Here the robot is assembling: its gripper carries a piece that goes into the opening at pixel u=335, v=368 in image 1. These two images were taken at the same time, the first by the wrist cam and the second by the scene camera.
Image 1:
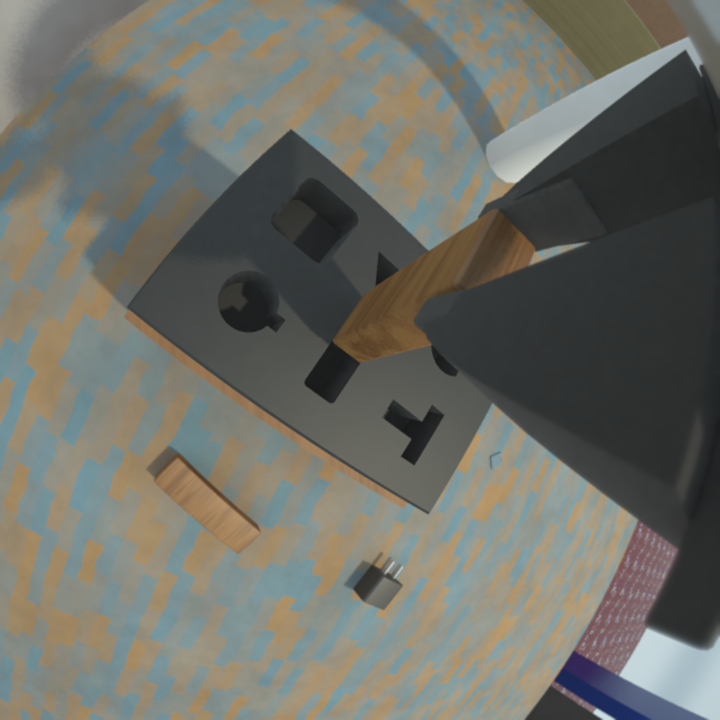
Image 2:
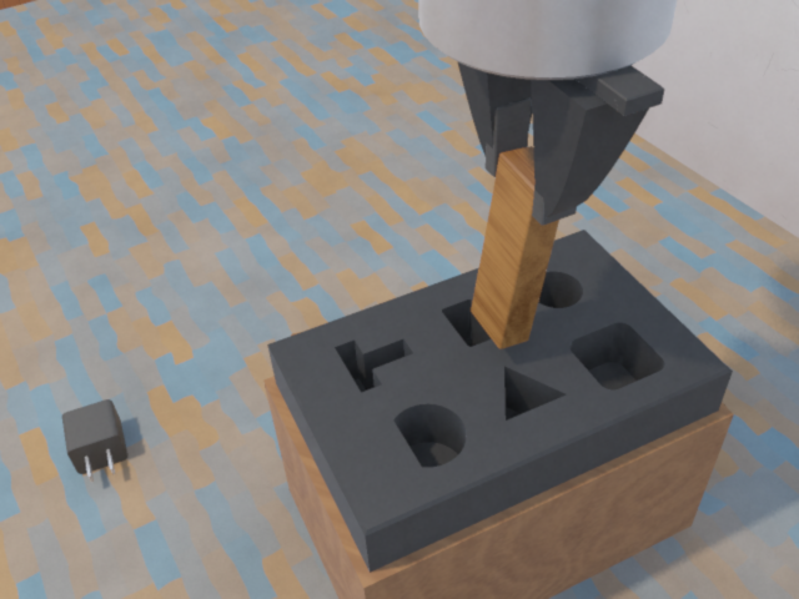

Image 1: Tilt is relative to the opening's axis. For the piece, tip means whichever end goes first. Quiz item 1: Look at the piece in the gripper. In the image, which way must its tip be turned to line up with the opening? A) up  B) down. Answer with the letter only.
A
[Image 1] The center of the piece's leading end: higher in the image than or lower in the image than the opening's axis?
Higher
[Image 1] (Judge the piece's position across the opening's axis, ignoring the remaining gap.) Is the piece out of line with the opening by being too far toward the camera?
No
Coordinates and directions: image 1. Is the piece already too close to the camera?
No
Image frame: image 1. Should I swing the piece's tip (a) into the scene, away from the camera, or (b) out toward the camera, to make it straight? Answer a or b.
b
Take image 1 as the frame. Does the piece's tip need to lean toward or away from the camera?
It needs to lean toward the camera.
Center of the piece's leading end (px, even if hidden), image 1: [362, 327]
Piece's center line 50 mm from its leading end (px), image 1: [419, 300]
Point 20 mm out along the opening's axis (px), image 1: [352, 369]
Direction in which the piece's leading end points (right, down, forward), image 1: [-0.36, 0.09, 0.93]
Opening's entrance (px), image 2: [470, 322]
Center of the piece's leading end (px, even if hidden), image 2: [499, 326]
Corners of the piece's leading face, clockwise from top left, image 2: [472, 312], [497, 304], [526, 340], [500, 349]
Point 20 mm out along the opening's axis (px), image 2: [470, 292]
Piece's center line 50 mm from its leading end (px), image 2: [517, 243]
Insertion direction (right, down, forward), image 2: [0.04, 0.72, 0.69]
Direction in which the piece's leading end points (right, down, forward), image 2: [-0.07, 0.72, 0.69]
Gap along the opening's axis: 12.7 mm
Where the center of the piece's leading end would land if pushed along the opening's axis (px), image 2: [497, 344]
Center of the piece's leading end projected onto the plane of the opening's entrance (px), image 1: [351, 329]
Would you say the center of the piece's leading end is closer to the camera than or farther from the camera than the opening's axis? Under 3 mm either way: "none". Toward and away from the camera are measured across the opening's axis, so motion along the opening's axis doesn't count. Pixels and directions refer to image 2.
Closer
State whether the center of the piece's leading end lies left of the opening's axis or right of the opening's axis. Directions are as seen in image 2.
Right
